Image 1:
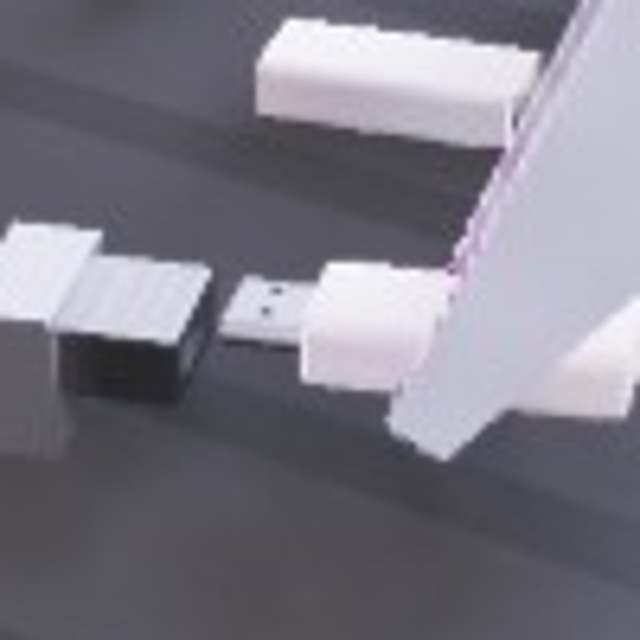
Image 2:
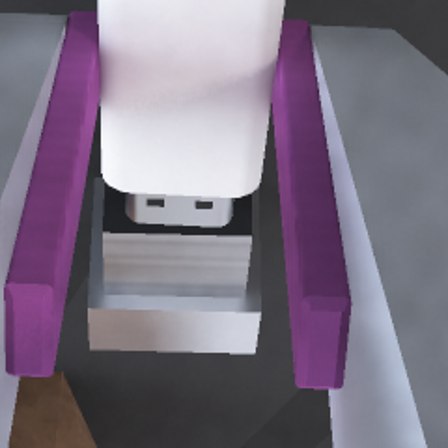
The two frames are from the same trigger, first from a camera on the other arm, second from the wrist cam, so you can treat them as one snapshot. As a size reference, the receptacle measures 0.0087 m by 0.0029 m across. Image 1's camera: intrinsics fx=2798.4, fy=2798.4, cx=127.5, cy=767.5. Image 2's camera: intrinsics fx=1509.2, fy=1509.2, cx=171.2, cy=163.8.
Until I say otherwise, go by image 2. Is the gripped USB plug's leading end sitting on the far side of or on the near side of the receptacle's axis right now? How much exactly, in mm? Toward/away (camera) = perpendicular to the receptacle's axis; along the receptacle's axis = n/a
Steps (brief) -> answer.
Image 2: tip at (179, 213), receptacle at (178, 201)
Image 1: tip at (232, 310), receptacle at (195, 337)
Let g be the gap along the axis, d the offset away from image 2's camera, and s the offset to the right in image 2
s ≈ 0.1 mm
In image 2 it looks -0.9 mm out along the axis: 0.54 g + 0.84 d = -0.9
In image 1 it looks 2.7 mm out along the axis: 0.97 g + 0.12 d - 0.2 s = 2.7
Solving: g = 3.2 mm, d = -3.1 mm
Final answer: 3.1 mm to the near side
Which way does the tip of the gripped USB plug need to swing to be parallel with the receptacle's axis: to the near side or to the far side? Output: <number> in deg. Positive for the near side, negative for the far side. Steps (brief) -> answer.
If it were straight, the gripped USB plug would be seen about 32° from end-on
It's seen about 32° from end-on
Its back end leans 32 - 32 = 0°
Final answer: 0
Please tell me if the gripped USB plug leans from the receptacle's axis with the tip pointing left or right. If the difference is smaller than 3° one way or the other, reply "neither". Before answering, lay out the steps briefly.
Tip at (179, 213)
20 mm back along its center line: (187, 54)
If it were straight, that would be at (186, 54)
The difference has a component of 1.5 px right
At about 14.91 px/mm, that's 1.5 / 14.91 = 0.1 mm
Its back end leans asin(0.1 / 20) = 0° that way
Final answer: neither
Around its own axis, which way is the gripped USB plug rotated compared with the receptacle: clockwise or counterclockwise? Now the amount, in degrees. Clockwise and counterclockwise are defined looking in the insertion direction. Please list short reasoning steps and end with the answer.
Across its tip, its midline runs from (126, 210) to (231, 215)
Matched to the receptacle, that would run from (126, 211) to (231, 214)
So it's rolled about 2° clockwise
Final answer: 2° clockwise
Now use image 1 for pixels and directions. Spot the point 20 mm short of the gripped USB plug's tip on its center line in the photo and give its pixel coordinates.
(474, 340)
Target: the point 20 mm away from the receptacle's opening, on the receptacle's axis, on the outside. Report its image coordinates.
(434, 367)
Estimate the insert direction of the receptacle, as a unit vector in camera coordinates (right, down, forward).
[-0.96, -0.16, 0.23]
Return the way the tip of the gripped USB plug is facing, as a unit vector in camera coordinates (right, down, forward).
[-0.96, -0.16, 0.24]
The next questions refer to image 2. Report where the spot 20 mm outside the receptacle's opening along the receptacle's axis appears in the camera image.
(184, 47)
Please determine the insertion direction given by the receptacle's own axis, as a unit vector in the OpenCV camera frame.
[-0.02, 0.56, 0.83]
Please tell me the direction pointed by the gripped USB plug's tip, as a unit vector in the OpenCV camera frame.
[-0.03, 0.56, 0.83]
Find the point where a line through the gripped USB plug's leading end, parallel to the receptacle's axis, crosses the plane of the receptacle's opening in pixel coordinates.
(178, 234)
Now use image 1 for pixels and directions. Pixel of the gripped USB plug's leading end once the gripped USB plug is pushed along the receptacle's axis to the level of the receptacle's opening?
(194, 305)
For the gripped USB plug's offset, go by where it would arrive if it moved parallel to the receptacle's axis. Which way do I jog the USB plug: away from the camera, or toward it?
away
